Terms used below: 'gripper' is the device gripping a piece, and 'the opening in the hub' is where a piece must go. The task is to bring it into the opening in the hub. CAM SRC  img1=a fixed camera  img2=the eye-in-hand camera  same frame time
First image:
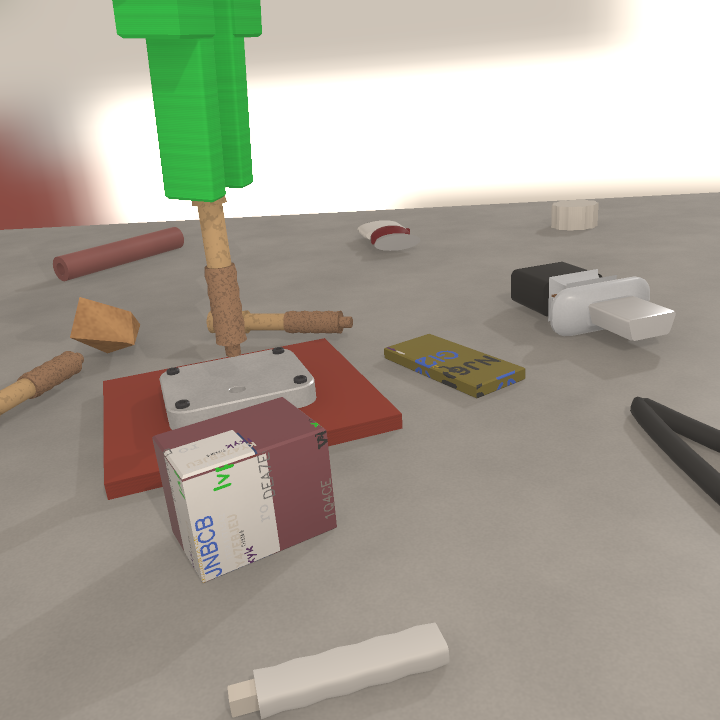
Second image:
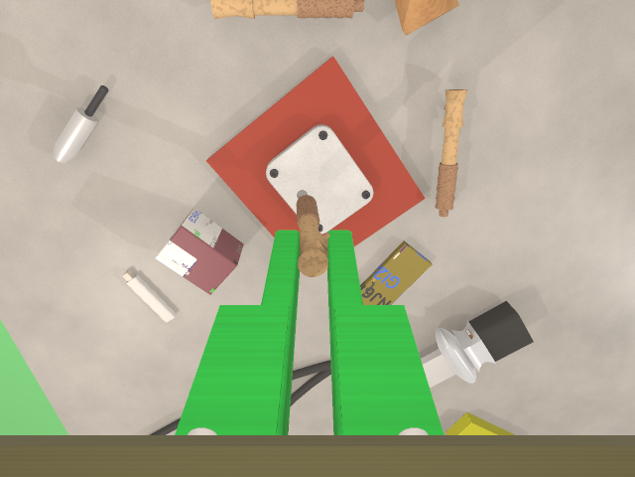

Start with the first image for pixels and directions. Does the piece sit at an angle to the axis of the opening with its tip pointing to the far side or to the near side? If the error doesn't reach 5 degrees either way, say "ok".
ok
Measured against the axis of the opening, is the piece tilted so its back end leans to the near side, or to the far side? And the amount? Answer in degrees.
0 degrees
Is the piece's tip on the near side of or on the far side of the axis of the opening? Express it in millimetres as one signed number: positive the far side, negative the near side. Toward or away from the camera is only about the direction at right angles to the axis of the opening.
1.8
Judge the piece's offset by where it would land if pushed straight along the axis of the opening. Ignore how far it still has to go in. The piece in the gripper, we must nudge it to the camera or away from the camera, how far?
To the camera, 1.8 mm.
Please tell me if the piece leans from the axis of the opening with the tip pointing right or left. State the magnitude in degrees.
0 degrees
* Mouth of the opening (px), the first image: (237,389)
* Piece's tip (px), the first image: (233,354)
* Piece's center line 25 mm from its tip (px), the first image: (222,285)
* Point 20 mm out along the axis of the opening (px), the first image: (228,336)
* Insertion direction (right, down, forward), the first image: [0.08, 0.93, 0.36]
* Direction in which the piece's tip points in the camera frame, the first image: [0.08, 0.93, 0.36]
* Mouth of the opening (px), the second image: (302,195)
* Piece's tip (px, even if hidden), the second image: (306,201)
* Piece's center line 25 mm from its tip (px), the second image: (308,218)
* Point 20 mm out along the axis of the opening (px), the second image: (302,206)
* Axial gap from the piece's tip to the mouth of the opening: 12.6 mm
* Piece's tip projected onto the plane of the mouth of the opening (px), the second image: (305,194)
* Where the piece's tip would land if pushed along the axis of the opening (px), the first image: (238,387)
